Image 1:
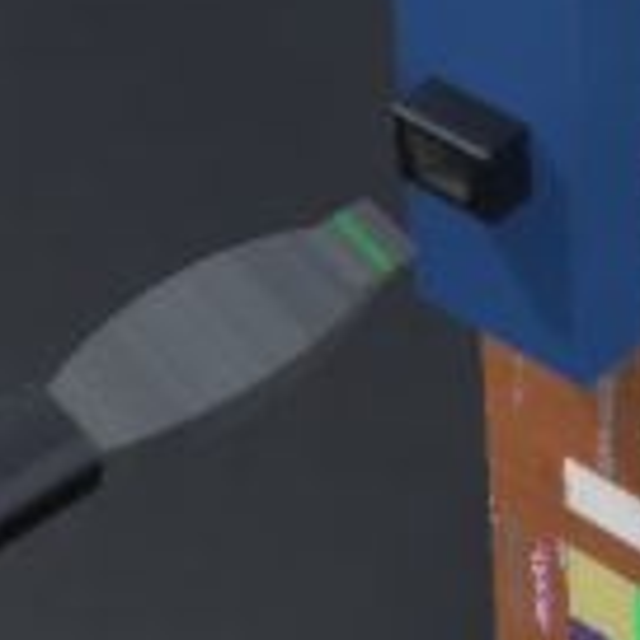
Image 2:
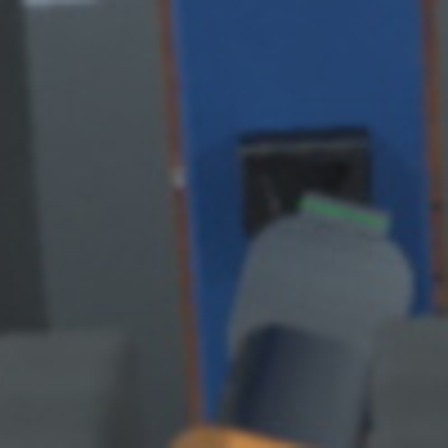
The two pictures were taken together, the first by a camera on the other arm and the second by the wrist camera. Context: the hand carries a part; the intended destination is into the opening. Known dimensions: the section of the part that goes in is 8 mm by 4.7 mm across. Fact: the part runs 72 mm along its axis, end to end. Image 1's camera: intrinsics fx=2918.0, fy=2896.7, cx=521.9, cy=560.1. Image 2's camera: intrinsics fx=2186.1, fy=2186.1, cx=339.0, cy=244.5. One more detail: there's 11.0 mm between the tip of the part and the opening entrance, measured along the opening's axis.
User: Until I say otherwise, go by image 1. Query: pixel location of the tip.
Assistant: (389, 237)
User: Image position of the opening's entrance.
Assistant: (440, 167)
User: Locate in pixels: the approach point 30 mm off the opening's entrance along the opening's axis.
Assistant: (229, 323)
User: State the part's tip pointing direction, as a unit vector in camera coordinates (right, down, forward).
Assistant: [0.73, -0.51, 0.46]
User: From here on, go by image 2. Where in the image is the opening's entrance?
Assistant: (306, 191)
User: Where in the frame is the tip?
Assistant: (342, 225)
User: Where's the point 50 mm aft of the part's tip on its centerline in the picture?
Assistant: (288, 435)
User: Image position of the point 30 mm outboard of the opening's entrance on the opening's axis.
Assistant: (310, 292)
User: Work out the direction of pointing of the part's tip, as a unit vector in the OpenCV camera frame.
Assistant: [0.08, -0.31, 0.95]
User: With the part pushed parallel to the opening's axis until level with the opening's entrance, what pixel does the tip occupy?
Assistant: (339, 191)
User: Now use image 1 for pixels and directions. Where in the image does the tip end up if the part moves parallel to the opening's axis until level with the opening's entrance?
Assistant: (464, 181)
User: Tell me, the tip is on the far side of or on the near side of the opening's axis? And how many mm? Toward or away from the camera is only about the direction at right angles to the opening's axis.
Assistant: Near side, 1.9 mm
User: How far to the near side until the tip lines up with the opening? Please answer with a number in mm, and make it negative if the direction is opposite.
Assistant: -1.9
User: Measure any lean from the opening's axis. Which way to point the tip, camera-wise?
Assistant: Away from the camera.
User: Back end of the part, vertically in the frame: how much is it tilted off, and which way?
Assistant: 5°, up
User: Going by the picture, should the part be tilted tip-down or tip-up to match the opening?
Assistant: tip-up
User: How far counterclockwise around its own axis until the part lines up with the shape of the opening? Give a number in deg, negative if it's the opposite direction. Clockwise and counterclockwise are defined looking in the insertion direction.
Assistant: 17
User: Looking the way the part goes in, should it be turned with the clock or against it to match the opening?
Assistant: Against it
